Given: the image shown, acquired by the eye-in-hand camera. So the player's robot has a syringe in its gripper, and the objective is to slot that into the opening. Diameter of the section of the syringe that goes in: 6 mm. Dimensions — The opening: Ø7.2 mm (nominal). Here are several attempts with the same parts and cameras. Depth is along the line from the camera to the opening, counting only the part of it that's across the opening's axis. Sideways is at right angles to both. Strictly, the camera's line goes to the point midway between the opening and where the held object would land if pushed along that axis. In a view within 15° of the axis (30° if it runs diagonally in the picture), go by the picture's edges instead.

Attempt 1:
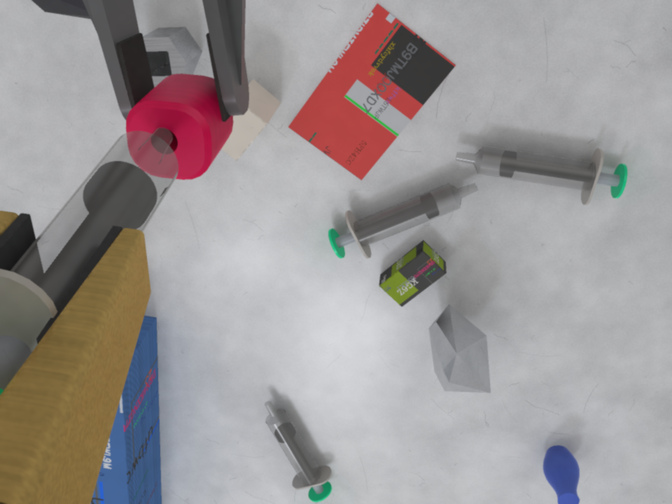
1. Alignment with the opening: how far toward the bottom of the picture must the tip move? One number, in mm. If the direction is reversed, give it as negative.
1.7
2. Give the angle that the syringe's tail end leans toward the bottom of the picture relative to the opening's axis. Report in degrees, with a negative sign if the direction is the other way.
6
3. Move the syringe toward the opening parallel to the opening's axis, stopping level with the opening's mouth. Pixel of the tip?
x=164, y=135
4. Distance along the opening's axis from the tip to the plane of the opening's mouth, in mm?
0.4 mm

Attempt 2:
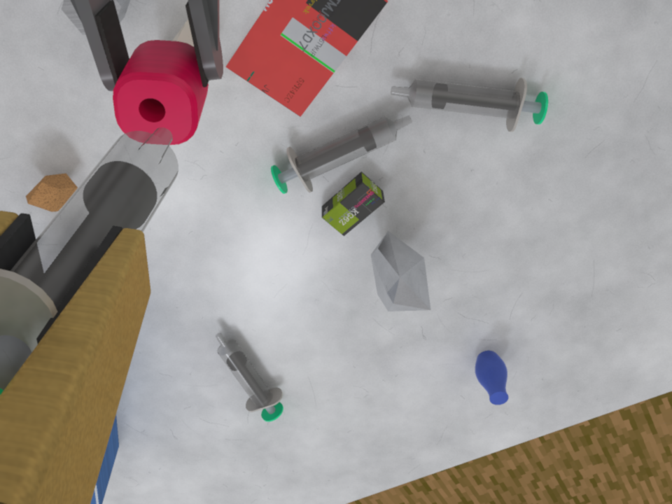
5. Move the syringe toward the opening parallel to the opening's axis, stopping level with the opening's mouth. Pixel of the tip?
x=172, y=111
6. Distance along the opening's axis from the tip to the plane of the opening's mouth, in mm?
13.6 mm

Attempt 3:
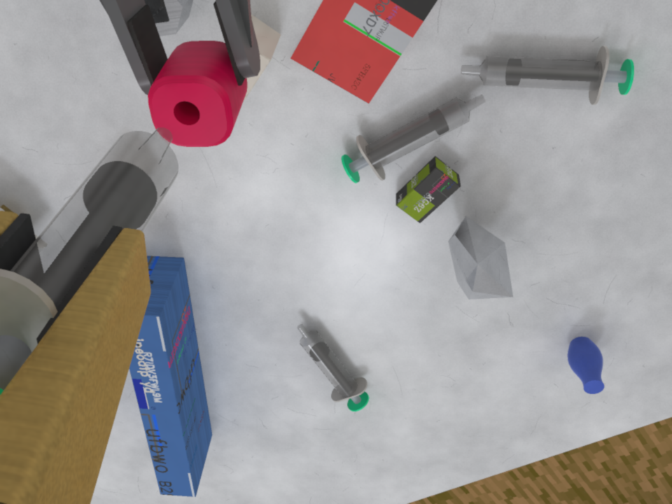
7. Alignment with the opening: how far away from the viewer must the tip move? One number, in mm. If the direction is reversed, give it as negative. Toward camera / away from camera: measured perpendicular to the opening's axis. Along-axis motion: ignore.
-1.8
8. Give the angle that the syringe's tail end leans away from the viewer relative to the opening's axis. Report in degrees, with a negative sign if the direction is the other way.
0
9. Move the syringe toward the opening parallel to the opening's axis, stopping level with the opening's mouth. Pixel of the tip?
x=175, y=113
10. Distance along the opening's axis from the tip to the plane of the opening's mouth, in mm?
12.0 mm

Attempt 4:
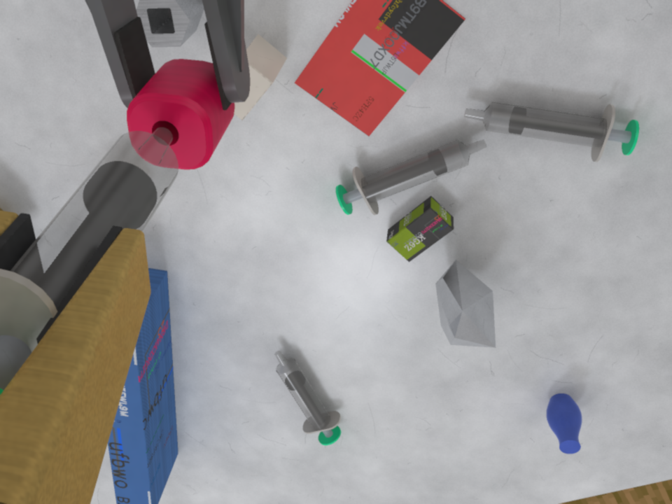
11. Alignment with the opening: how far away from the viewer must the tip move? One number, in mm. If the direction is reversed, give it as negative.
0.0
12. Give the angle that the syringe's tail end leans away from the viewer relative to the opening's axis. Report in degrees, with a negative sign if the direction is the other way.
0
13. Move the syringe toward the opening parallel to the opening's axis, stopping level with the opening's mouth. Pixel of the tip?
x=165, y=133
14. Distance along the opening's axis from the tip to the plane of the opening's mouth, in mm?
1.4 mm

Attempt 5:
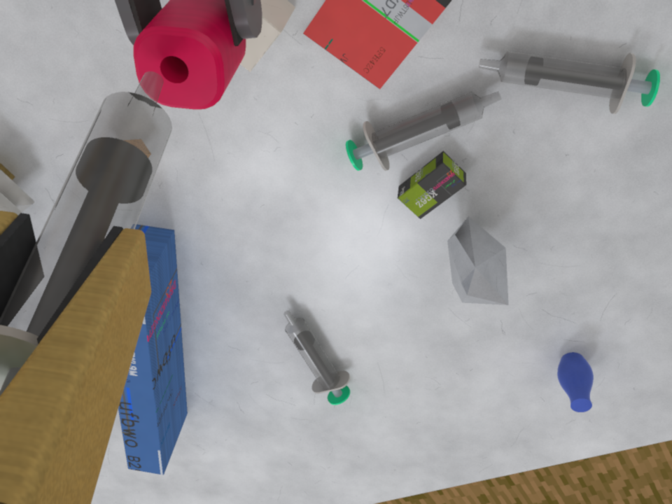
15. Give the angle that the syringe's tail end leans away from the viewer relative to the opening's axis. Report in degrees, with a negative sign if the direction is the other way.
13
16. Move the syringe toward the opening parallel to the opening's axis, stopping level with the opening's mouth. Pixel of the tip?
x=161, y=68
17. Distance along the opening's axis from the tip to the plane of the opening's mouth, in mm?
5.7 mm

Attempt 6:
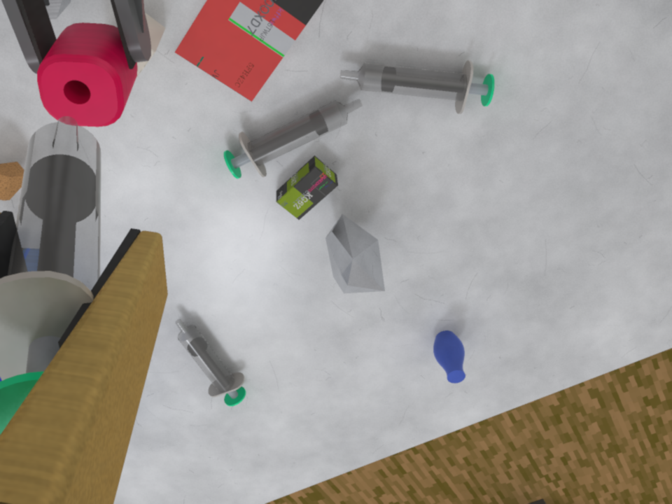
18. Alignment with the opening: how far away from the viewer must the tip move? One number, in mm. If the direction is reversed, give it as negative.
1.3
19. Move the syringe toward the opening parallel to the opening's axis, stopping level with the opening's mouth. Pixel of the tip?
x=84, y=91
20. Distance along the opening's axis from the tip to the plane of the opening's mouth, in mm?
18.8 mm

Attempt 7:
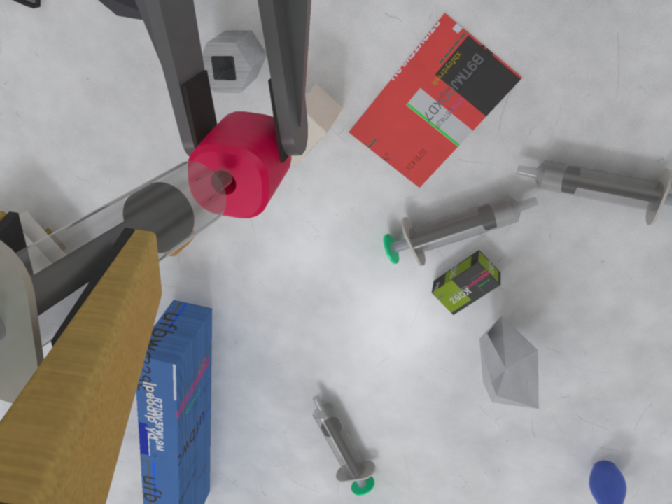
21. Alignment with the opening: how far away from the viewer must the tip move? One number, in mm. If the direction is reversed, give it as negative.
3.9
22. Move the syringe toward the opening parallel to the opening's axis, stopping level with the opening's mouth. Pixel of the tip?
x=228, y=170
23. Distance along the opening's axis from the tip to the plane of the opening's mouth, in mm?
3.0 mm

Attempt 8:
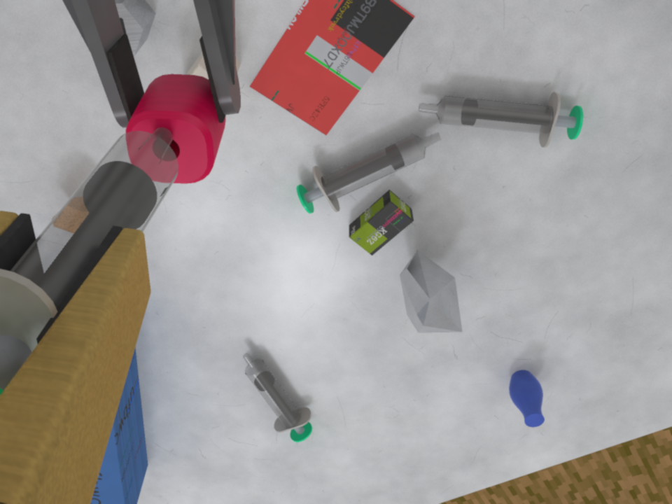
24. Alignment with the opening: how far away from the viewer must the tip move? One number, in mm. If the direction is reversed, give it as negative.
3.7
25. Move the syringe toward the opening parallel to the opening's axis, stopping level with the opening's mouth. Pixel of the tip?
x=163, y=135
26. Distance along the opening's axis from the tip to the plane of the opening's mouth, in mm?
0.4 mm
